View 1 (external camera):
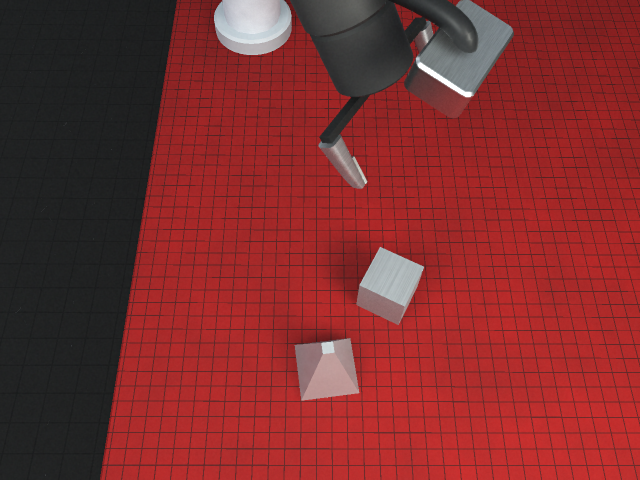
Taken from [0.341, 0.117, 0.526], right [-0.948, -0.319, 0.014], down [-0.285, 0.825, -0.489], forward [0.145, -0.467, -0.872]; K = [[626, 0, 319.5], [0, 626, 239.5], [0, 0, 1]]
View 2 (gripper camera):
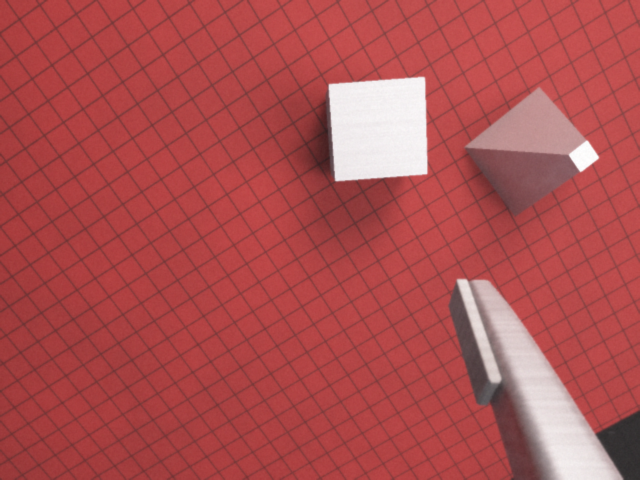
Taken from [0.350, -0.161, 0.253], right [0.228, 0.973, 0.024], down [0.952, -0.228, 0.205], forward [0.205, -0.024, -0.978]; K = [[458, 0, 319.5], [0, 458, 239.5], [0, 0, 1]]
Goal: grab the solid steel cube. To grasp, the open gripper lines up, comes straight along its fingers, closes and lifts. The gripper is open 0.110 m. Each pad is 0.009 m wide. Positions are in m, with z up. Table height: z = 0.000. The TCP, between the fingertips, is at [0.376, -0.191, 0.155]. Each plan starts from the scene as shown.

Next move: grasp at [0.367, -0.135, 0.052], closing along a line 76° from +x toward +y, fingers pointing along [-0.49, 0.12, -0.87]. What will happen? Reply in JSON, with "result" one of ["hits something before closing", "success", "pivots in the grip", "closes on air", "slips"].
{"result": "closes on air"}

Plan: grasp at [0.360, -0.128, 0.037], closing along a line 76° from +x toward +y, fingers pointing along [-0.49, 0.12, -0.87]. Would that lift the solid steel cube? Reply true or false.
true

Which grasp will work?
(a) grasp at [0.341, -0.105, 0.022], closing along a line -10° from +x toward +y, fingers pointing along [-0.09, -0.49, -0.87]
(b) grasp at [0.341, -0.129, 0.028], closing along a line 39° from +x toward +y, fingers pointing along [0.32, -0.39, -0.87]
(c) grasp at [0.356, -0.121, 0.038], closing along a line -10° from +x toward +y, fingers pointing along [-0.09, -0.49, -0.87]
(c)

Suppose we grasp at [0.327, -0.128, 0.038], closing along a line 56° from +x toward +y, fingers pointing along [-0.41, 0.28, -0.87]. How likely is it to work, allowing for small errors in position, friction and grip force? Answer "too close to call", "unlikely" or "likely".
unlikely

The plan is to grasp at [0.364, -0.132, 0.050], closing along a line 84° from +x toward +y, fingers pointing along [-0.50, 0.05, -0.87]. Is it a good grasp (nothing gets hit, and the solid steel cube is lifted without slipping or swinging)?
No

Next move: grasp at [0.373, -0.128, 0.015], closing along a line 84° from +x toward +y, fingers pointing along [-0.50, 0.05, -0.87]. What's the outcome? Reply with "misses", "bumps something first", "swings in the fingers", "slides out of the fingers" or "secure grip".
bumps something first

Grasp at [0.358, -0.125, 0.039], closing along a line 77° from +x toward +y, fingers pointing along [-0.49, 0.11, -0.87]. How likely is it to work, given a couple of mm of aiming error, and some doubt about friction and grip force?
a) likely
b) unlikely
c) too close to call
a
